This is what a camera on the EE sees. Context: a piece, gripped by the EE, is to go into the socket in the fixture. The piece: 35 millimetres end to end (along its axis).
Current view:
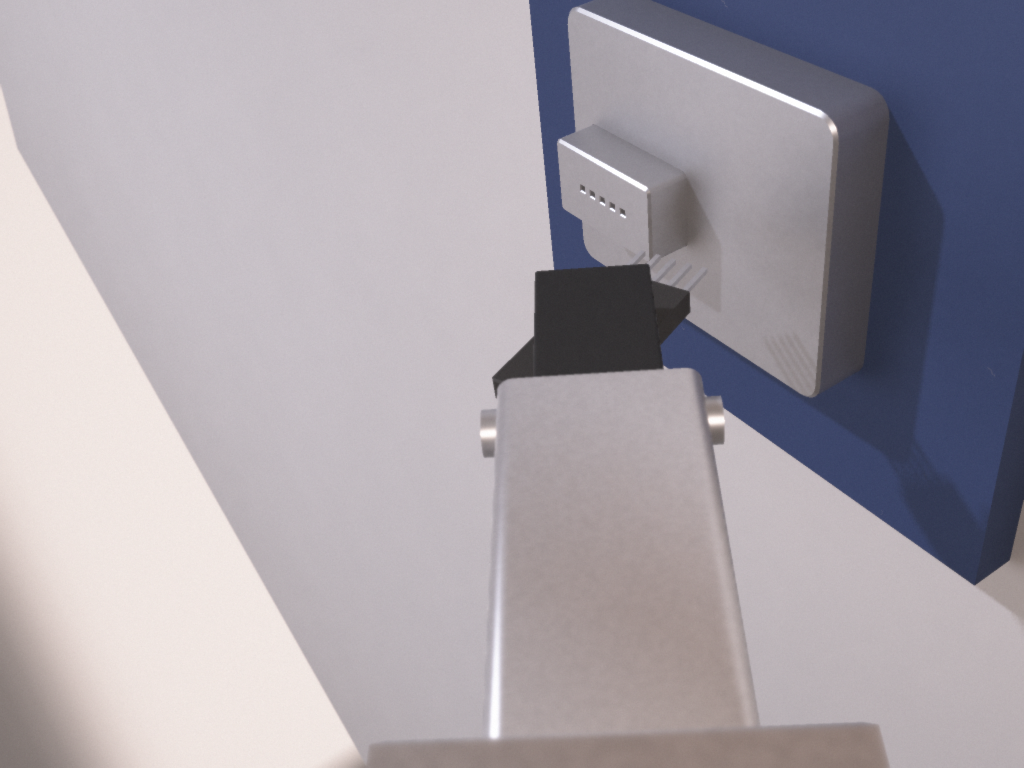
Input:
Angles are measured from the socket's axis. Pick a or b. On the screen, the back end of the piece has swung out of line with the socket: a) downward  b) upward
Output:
a

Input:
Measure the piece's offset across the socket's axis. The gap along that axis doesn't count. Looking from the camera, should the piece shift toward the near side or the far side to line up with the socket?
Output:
Far side

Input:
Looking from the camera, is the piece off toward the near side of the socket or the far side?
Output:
Near side

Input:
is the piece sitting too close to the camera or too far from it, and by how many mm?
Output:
too close to the camera, 16 mm

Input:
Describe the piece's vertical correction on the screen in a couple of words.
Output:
Move it up

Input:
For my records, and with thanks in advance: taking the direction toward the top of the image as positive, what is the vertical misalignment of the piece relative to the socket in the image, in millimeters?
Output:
-13 mm

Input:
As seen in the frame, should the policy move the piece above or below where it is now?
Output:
Above

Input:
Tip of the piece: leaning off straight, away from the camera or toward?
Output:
Away
